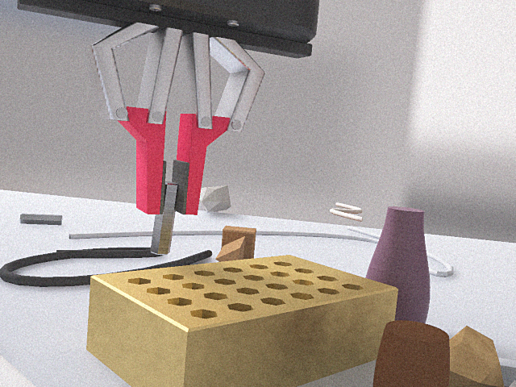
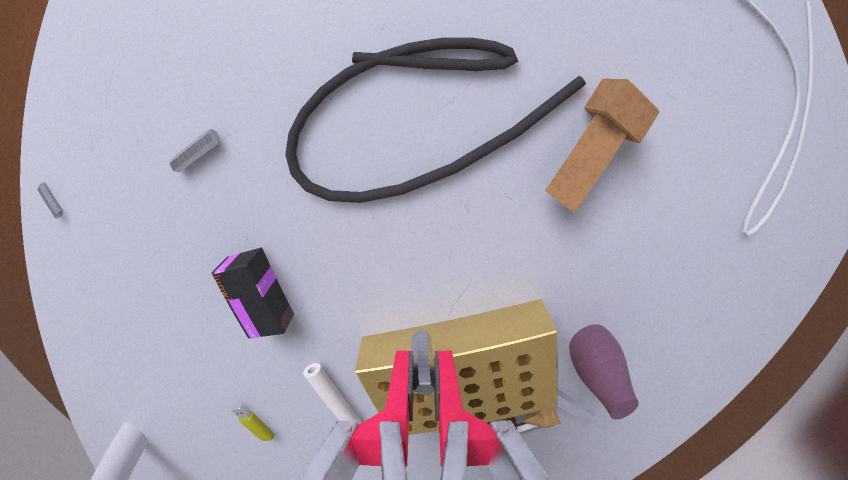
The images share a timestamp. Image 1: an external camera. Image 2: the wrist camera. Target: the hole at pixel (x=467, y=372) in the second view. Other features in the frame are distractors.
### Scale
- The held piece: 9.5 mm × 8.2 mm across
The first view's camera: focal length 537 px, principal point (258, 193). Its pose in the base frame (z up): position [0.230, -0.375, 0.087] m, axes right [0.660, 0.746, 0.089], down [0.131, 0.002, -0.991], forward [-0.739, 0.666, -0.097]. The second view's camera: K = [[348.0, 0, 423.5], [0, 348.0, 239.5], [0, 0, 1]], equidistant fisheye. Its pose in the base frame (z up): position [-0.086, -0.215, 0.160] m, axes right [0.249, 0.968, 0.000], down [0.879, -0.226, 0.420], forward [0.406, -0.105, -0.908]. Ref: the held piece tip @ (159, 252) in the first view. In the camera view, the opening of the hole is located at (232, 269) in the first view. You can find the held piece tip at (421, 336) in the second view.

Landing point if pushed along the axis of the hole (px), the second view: (421, 334)
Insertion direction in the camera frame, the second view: [0.00, -0.42, 0.91]
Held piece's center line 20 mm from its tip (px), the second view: (423, 366)
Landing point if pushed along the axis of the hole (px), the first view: (159, 256)
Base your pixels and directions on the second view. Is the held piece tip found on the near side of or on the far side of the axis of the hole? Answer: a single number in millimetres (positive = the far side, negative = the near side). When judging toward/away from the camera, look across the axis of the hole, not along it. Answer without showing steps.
-30.2
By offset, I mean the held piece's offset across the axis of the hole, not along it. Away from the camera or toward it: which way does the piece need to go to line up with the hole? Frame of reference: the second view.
away
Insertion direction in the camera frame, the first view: [-0.09, 0.99, 0.10]
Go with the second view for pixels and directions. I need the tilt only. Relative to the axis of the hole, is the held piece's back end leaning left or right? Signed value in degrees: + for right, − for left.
3
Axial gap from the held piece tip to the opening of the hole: 1.6 mm
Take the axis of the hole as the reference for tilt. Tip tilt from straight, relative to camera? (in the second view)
2° toward the camera.
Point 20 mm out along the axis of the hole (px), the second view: (471, 401)
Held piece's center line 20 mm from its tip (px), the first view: (165, 210)
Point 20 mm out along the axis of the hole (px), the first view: (236, 225)
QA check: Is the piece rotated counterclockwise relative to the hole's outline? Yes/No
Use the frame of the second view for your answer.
No
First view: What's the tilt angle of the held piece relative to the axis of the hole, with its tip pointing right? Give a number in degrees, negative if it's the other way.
-4
